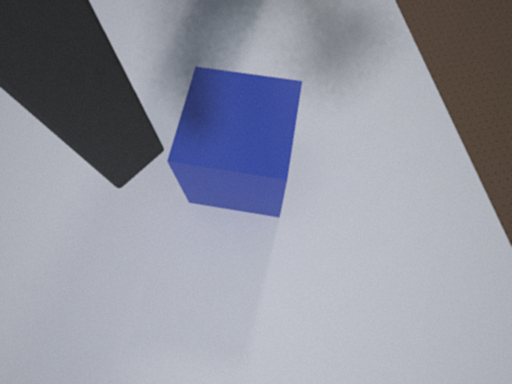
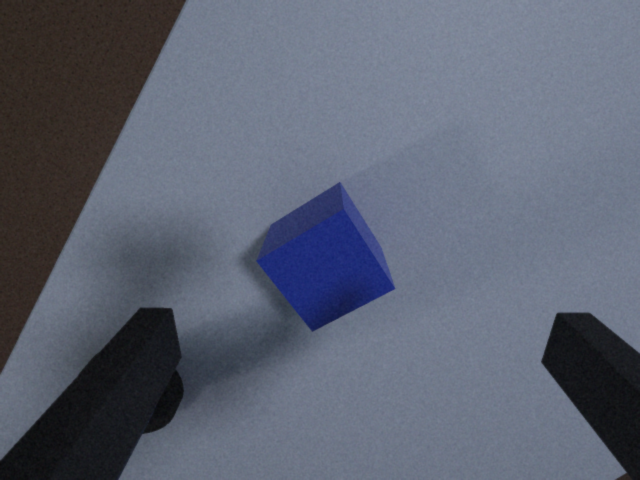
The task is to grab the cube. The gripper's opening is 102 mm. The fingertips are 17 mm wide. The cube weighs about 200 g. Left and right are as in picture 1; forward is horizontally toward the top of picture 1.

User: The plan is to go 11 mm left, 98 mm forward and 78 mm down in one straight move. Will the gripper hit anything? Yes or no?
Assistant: No
